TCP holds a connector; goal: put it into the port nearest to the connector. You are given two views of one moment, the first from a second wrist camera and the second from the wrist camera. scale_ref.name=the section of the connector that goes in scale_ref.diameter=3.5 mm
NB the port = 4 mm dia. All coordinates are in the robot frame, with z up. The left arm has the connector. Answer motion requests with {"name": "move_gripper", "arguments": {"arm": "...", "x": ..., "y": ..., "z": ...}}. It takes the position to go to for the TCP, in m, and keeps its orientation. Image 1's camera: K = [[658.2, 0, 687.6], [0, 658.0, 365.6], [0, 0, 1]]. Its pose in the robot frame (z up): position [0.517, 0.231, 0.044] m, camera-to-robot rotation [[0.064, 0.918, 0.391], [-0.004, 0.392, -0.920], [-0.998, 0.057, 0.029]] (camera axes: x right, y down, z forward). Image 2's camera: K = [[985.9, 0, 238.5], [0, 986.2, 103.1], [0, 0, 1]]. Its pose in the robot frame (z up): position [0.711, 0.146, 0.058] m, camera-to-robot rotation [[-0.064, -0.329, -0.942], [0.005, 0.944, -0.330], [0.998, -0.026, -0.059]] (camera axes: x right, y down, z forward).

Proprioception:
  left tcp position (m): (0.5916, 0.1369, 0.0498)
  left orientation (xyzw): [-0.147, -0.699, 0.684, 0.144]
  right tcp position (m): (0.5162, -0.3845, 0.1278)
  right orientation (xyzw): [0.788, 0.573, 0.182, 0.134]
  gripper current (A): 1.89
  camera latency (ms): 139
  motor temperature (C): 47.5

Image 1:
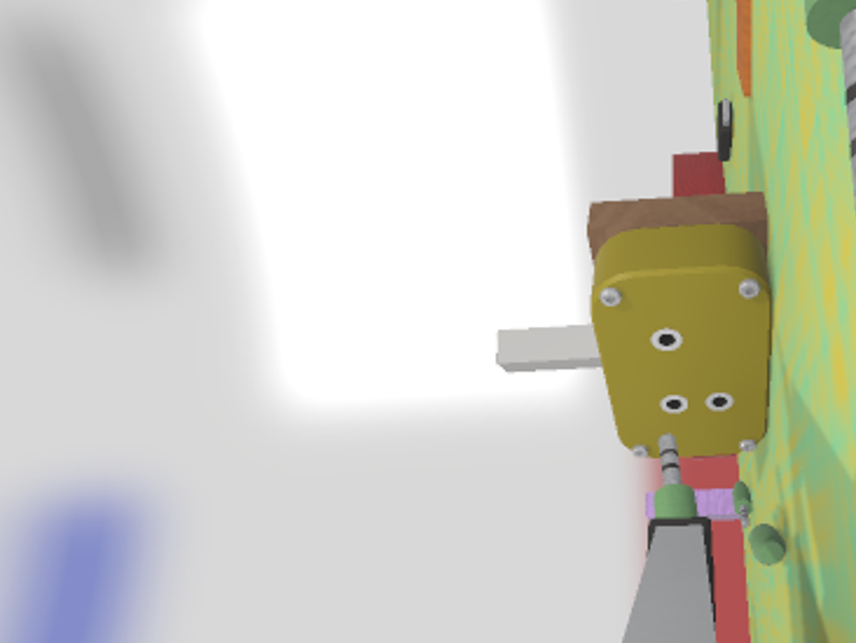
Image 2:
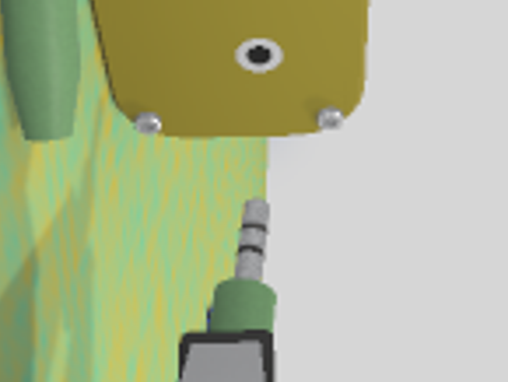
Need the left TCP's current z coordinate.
0.0498

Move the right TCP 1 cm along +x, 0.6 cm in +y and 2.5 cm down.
{"name": "move_gripper", "arguments": {"arm": "right", "x": 0.5262, "y": -0.3785, "z": 0.1028}}
